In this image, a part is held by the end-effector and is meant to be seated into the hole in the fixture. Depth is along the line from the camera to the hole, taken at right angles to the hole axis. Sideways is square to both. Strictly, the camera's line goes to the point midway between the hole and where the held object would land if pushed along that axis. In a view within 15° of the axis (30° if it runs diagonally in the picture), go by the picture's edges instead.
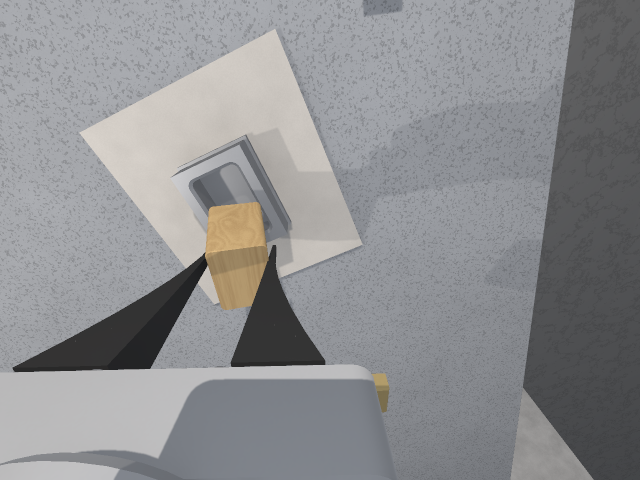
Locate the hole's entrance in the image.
[232, 207]

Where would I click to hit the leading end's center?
[240, 234]

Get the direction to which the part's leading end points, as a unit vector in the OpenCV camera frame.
[-0.22, -0.64, 0.74]

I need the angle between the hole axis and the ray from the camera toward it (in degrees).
24

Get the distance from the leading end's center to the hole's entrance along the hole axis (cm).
1.02

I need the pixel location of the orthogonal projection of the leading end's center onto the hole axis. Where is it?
[229, 213]

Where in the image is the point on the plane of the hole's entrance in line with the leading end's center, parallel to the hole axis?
[242, 228]

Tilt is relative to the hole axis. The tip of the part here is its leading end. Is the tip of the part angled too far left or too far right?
Too far left

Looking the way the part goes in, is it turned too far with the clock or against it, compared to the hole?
With it

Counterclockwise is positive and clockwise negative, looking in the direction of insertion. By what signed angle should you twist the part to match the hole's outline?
+22°

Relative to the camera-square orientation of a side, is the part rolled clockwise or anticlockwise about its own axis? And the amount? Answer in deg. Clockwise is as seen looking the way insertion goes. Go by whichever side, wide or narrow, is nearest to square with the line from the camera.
6° anticlockwise

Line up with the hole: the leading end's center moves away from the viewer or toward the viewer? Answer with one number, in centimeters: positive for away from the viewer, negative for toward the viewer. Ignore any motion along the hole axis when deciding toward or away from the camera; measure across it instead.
-1.17

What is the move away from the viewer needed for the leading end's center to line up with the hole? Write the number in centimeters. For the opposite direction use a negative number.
-1.17

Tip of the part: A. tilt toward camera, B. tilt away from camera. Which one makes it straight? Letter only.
B

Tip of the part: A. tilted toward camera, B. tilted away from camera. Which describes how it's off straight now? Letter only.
A
